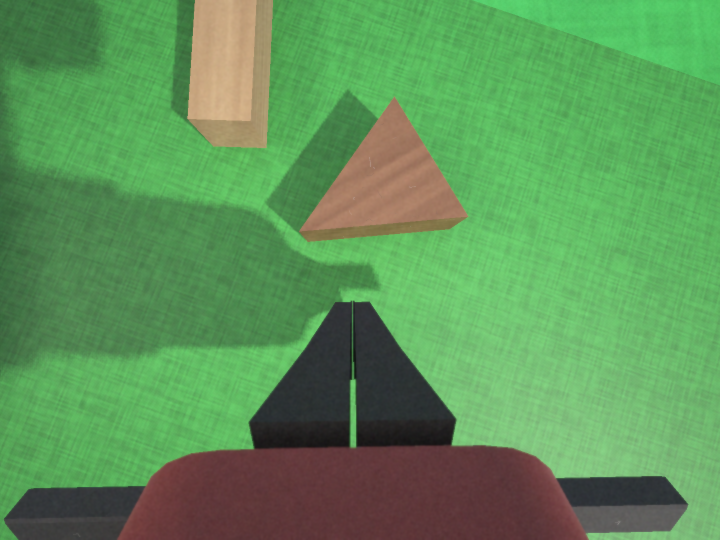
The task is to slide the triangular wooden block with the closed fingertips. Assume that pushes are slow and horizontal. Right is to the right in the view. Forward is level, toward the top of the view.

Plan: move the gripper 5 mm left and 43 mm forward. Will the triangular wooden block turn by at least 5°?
Yes.

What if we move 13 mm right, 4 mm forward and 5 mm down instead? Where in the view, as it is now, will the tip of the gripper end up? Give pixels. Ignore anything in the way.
[388, 301]

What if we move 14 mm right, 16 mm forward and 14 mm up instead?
[397, 266]

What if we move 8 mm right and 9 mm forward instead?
[373, 290]

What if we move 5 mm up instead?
[352, 315]
